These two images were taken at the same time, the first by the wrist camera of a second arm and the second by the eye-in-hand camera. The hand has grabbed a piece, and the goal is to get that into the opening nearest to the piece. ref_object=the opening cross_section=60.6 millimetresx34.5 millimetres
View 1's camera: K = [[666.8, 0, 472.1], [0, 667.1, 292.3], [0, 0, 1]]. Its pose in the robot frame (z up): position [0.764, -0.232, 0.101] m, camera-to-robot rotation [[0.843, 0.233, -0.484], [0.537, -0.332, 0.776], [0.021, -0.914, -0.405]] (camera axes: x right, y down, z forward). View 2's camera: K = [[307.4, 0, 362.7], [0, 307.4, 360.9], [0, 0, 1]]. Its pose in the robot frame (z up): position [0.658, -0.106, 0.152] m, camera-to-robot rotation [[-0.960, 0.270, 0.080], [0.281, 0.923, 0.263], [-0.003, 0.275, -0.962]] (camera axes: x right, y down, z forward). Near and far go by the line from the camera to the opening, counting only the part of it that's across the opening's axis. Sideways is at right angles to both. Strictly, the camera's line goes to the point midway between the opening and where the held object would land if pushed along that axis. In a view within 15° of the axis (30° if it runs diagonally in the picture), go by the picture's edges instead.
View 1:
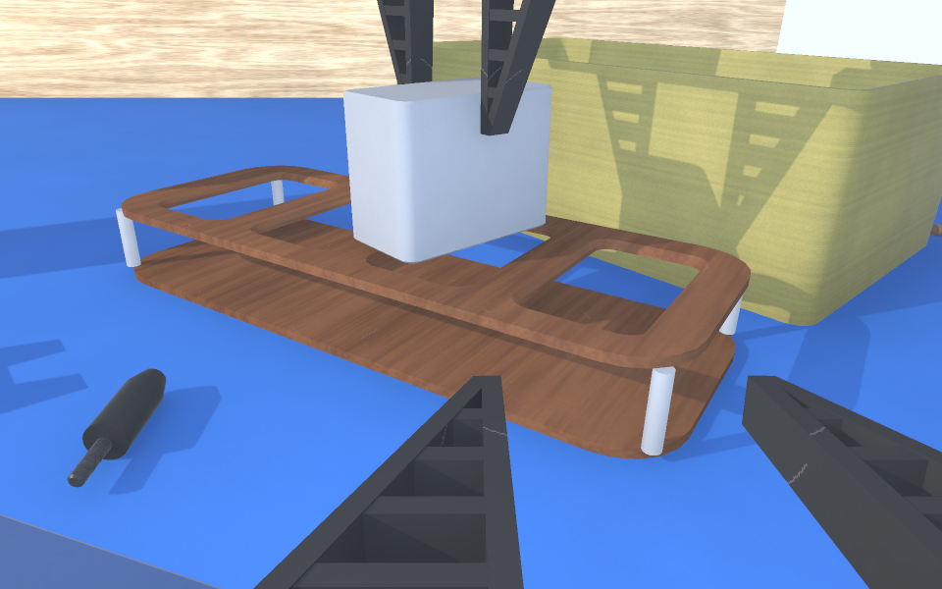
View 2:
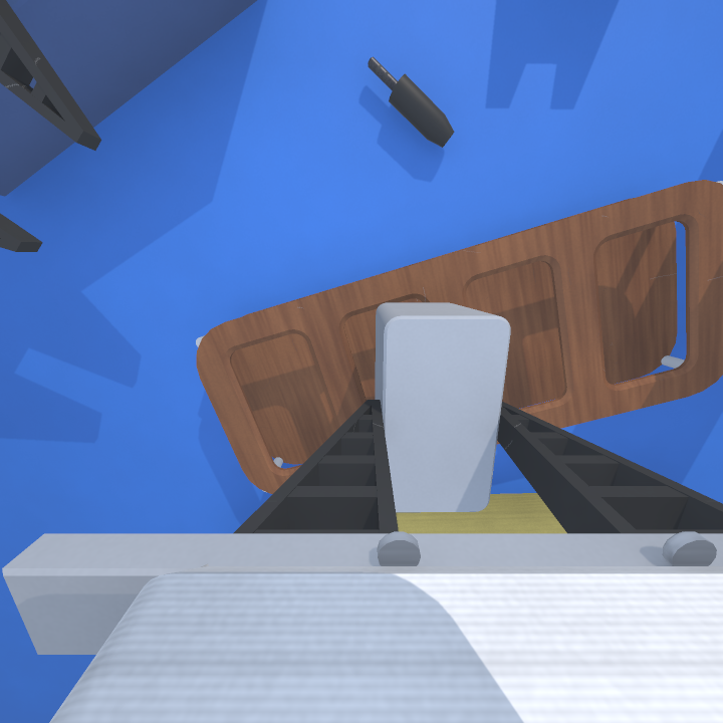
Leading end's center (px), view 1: [452, 230]
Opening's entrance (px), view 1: [468, 243]
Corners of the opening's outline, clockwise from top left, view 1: [365, 260], [473, 212], [557, 229], [461, 286]
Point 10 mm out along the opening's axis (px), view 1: [468, 214]
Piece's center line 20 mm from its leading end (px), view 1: [452, 169]
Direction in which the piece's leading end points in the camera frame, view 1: [0.00, 0.91, 0.41]
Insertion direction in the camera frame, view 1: [-0.02, 0.91, 0.40]
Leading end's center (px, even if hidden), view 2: [414, 374]
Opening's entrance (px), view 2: [400, 377]
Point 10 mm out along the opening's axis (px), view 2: [403, 385]
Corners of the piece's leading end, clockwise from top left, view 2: [377, 304], [456, 304], [446, 436], [376, 436]
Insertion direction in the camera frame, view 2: [0.00, -0.27, 0.96]
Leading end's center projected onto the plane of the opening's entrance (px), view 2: [412, 371]
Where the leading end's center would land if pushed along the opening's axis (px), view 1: [452, 241]
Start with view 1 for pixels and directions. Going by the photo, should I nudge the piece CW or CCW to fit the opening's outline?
Nudge it 16° CCW.
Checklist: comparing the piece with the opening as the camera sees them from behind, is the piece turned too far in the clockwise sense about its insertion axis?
Yes
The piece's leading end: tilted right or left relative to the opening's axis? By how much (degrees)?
1° right
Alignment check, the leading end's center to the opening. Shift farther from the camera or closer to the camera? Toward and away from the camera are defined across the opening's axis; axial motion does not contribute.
Closer
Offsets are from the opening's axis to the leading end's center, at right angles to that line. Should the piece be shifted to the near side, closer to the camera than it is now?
Yes
